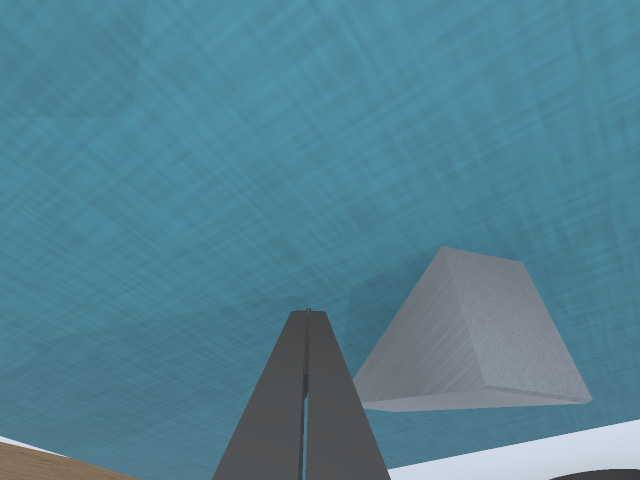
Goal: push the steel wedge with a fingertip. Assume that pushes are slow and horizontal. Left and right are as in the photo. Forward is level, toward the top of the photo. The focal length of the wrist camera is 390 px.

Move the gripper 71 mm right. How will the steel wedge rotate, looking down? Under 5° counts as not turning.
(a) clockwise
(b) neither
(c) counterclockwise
a
